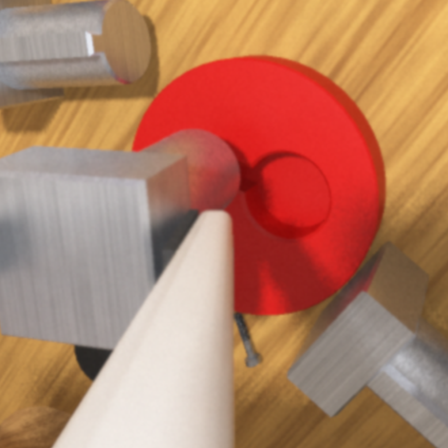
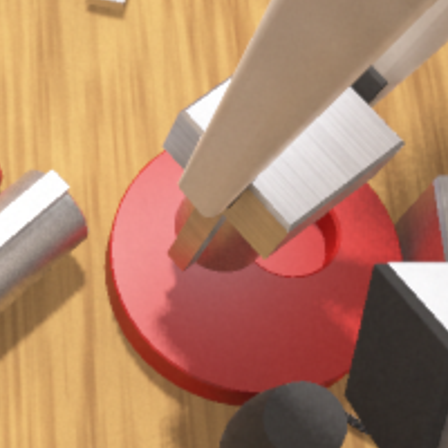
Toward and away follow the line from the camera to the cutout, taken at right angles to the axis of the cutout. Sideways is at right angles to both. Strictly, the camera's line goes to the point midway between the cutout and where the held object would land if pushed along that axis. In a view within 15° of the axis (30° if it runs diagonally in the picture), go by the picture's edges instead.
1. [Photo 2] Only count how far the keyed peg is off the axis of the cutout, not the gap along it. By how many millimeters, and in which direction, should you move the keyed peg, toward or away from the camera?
16.8 mm away from the camera

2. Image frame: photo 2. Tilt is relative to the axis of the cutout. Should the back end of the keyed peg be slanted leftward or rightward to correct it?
It should be slanted leftward.

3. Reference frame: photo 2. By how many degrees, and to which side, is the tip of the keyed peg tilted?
3.7° to the left

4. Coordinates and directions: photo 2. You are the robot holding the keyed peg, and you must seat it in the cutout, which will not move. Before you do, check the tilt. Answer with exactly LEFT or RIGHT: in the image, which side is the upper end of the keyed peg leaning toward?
RIGHT

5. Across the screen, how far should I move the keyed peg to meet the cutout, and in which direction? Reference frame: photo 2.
16.6 mm to the right

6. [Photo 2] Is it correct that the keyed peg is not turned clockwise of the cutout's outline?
Yes

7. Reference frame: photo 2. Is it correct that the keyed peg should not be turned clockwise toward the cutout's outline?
No

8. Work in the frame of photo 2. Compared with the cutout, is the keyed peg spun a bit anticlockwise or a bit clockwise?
anticlockwise
